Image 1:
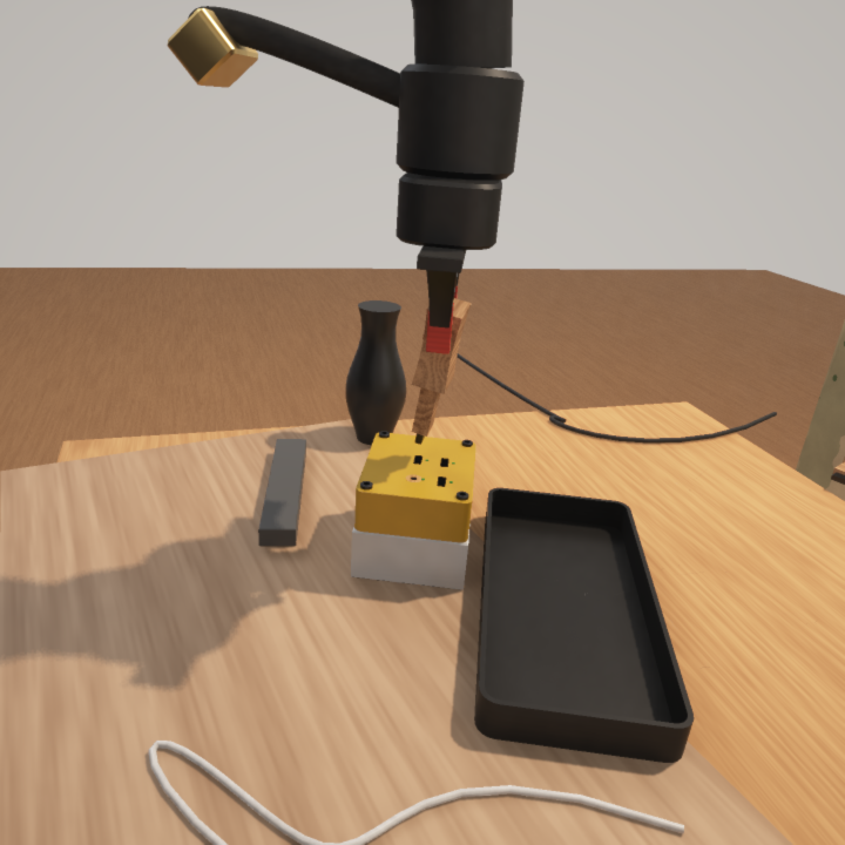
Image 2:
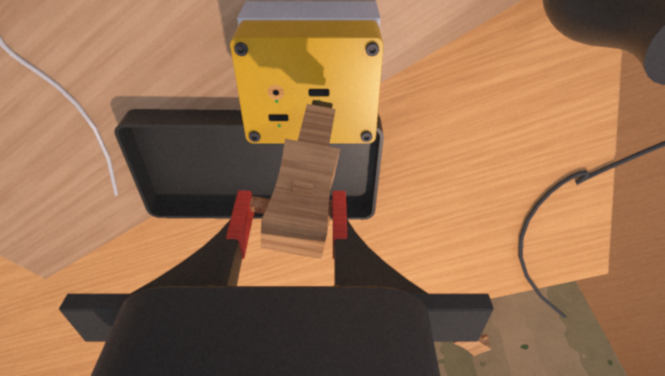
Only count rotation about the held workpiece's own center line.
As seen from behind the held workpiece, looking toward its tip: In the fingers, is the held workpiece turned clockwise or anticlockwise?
clockwise
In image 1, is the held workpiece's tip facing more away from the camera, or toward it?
away
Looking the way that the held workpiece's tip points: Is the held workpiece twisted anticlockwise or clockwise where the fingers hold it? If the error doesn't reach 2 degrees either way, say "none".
clockwise
